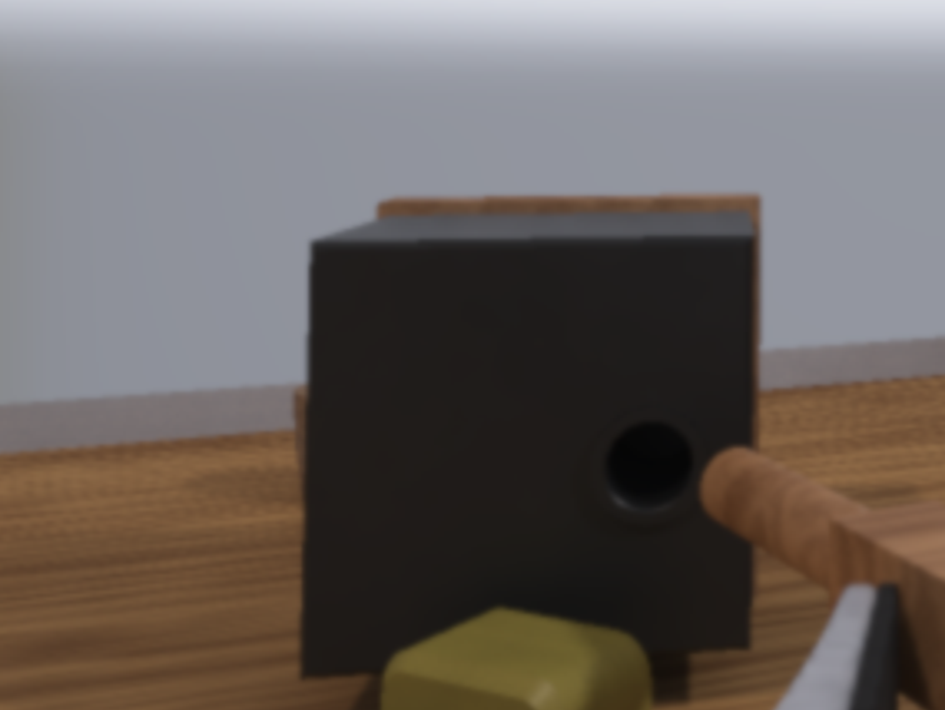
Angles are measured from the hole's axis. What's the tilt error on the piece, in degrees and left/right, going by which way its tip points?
22° left
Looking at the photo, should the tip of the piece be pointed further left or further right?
It should be pointed further right.
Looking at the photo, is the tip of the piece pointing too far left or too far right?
It's pointing too far left.
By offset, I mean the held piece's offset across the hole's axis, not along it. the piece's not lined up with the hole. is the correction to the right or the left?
to the left
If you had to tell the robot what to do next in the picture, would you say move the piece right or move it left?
I'd say move it left.
